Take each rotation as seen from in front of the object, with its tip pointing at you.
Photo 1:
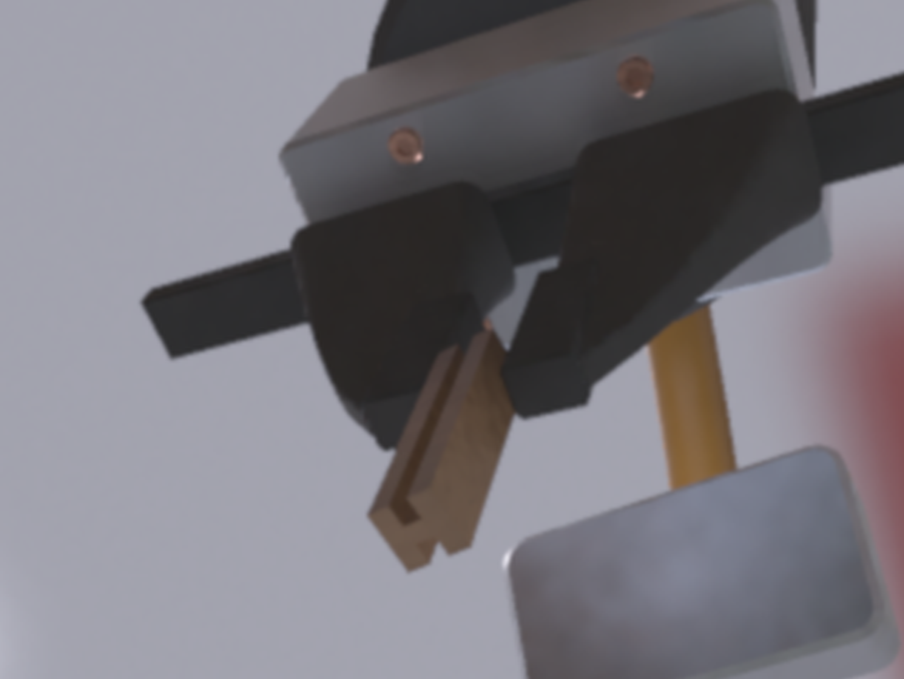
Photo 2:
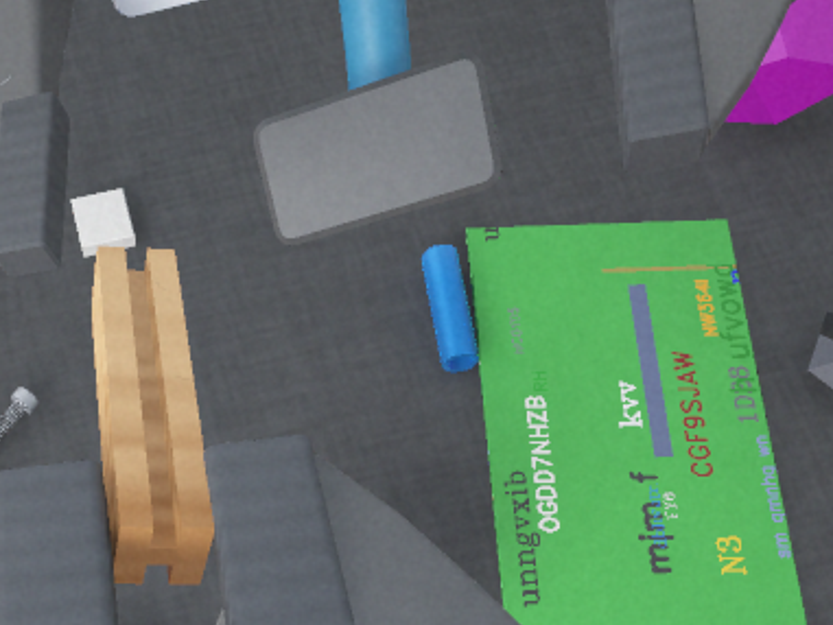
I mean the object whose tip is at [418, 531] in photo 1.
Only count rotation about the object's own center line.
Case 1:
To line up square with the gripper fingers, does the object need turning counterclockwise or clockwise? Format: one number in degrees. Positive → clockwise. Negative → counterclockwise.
11
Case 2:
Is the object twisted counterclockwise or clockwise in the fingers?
counterclockwise
